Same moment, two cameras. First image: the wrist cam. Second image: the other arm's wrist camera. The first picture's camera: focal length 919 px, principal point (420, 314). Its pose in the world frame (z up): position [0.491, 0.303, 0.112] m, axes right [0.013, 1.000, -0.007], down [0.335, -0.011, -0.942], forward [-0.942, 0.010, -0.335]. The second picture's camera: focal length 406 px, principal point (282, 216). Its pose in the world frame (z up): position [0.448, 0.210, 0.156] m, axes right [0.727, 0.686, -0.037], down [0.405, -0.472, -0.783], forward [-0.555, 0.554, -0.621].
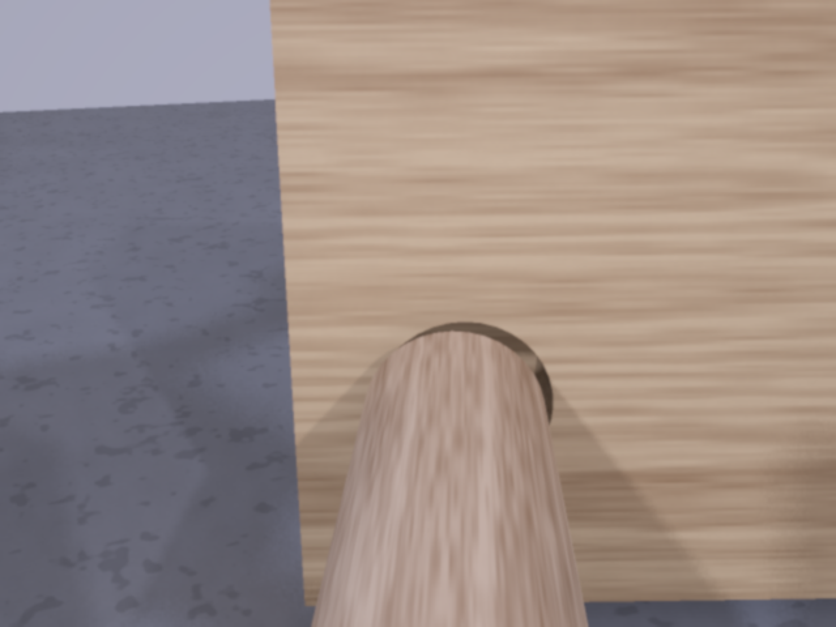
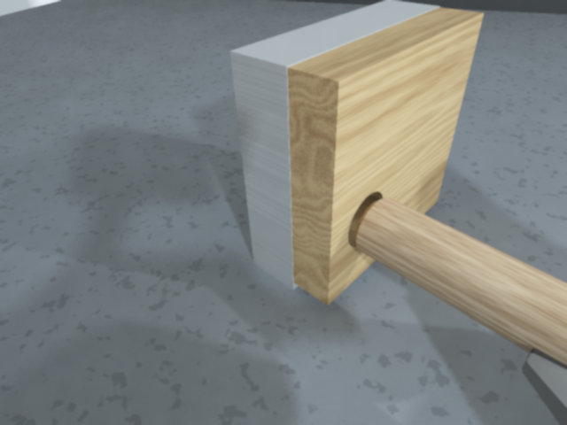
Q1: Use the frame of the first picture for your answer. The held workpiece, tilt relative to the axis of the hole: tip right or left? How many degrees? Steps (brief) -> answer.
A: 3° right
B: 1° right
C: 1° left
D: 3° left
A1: Tip at (454, 408)
30 mm back along its center line: (451, 560)
If it were straight, that would be at (471, 560)
The difference has a component of 20.1 px left
At about 11.7 px/mm, that's 20.1 / 11.7 = 1.7 mm
Its back end leans asin(1.7 / 30) = 3° that way, so its tip points right
Answer: A
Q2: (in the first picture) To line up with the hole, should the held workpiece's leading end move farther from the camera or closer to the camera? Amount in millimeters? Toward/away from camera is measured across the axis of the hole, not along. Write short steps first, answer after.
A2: The first picture: tip at (454, 408), hole at (463, 406)
The second picture: tip at (370, 222), hole at (366, 219)
Let g be the gap along the axis, d the offset away from the first picture's camera, and s the offset to the right in the first picture
s ≈ -1.1 mm
In the first picture it looks 0.1 mm out along the axis: 0.43 g + 0.9 d + 0.01 s = 0.1
In the second picture it looks 1.7 mm out along the axis: 0.92 g + 0.3 d + 0.26 s = 1.7
Solving: g = 2.5 mm, d = -1.1 mm
Answer: Farther, 1.1 mm
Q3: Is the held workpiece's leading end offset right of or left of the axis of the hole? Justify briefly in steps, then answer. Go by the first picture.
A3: Tip at (454, 408), hole at (463, 406)
Gap along the axis ≈ 2.6 mm
Pushed straight in, it lands at (453, 399)
Its miss has a component of 9.2 px left
Scale that way ≈ 8.41 px/mm
Offset = 9.2 / 8.41 = 1.1 mm
Answer: Left
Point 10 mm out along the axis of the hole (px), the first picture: (468, 445)
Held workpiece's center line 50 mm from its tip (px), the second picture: (519, 303)
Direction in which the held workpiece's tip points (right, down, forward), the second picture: [-0.69, -0.43, 0.58]
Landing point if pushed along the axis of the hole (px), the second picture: (364, 219)
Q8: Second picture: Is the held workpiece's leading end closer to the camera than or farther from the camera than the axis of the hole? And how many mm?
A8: Closer, 1.5 mm
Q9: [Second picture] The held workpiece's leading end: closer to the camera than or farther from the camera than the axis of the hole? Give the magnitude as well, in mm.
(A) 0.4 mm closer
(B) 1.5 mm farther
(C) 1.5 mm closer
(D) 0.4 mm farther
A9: C
